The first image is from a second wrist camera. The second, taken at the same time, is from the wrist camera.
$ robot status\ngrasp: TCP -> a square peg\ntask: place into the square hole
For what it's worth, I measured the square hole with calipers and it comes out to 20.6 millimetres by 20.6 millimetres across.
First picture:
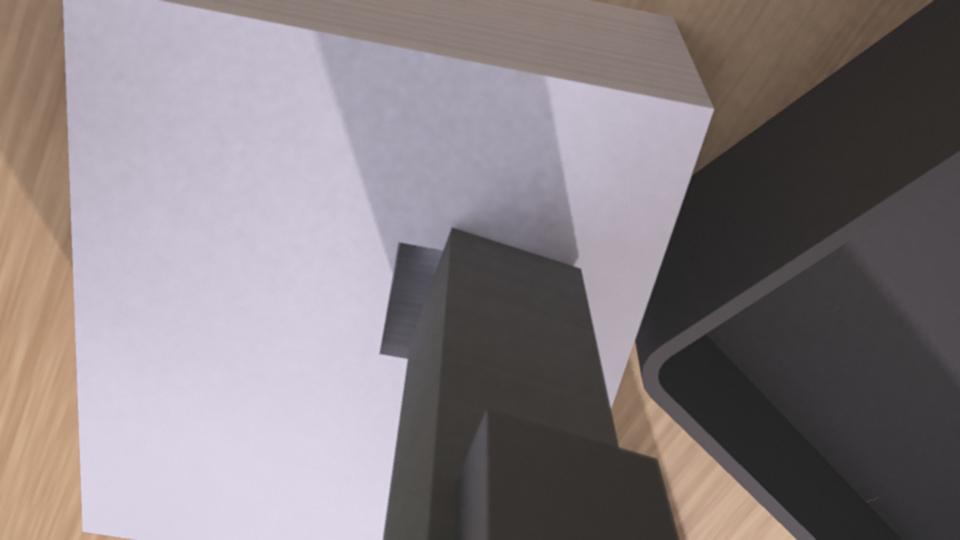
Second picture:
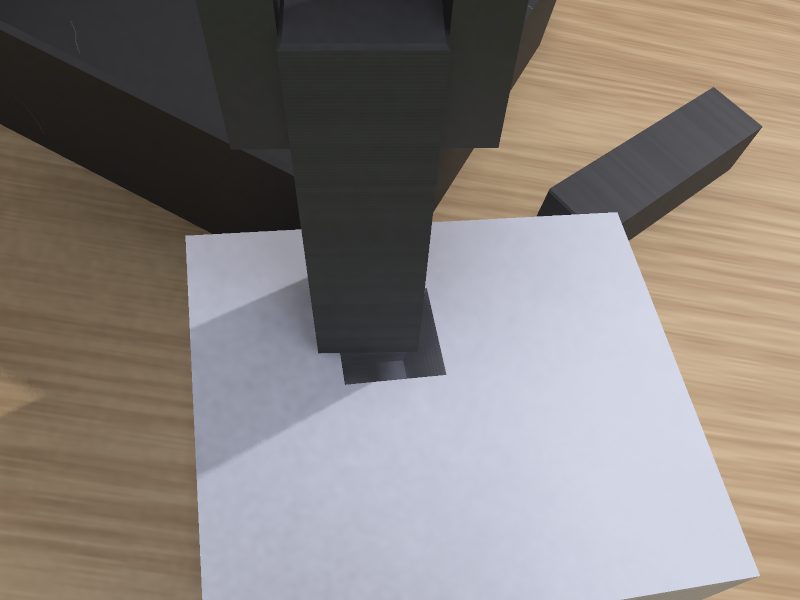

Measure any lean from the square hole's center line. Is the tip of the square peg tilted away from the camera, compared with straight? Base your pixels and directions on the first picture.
Yes

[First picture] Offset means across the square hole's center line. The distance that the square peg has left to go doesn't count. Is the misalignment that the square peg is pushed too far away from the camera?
No

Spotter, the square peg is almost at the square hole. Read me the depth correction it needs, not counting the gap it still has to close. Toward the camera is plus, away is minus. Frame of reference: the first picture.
-2.8 mm

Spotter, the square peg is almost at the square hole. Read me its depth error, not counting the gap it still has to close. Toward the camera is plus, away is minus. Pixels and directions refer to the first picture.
+2.8 mm

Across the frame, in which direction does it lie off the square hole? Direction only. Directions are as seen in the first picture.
right

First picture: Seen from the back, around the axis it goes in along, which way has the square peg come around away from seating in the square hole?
Clockwise
